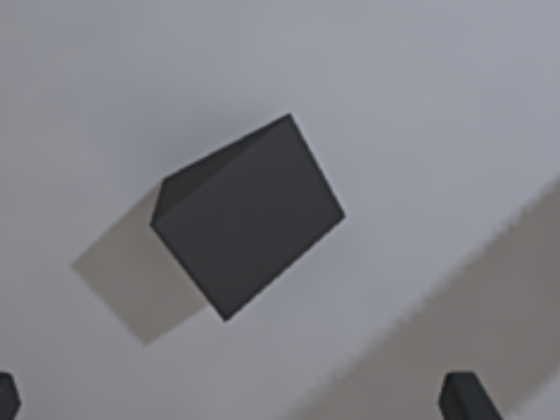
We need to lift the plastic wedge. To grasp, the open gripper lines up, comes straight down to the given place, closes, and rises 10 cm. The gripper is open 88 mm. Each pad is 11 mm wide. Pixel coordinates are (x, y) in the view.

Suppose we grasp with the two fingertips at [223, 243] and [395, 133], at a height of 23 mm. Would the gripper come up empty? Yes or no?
Yes
